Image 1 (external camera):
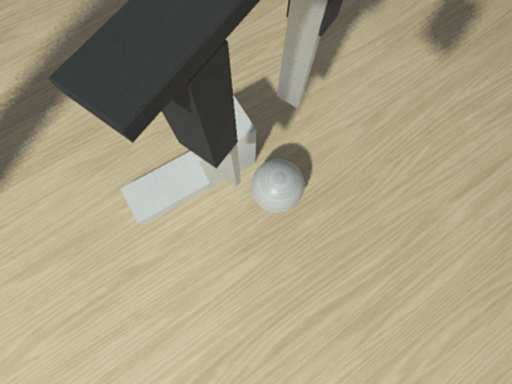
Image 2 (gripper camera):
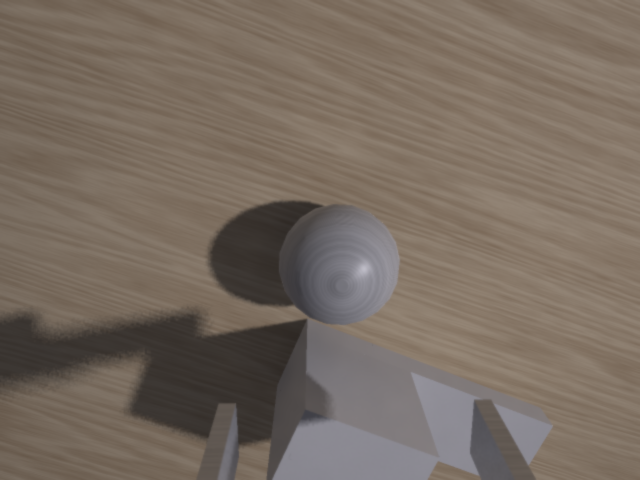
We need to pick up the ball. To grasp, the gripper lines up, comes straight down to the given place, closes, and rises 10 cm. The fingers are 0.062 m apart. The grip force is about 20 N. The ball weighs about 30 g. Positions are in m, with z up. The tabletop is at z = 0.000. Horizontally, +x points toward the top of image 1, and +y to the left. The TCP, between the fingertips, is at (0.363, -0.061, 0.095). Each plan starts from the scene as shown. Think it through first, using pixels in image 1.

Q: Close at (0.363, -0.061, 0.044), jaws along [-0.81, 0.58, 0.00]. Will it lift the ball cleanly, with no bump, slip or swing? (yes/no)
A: Open fingertips: (234, 195) and (279, 136)
Their height above the table: 0.044 m
Way in: clear.
Between the pads: nothing. They close 0.002 m short of it.
Answer: no

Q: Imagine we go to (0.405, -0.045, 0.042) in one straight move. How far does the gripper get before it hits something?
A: Path of the gripper's tip: (259, 137) to (238, 118)
Height above the table: 0.095 m to 0.042 m
After 0.036 m, a finger hits the stepped block at (213, 153).
Answer: About 0.036 m

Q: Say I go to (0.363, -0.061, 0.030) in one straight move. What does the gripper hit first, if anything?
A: Path of the gripper's tip: (259, 137) to (257, 170)
Height above the table: 0.095 m to 0.030 m
Nothing is in the way.
Answer: Nothing
